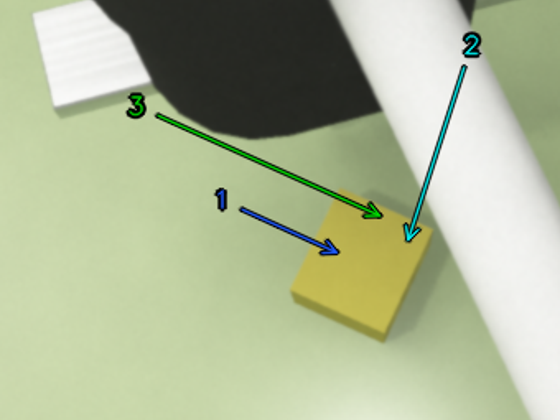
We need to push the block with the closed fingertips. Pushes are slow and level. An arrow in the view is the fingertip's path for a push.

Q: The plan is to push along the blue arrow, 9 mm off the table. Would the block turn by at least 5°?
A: No.
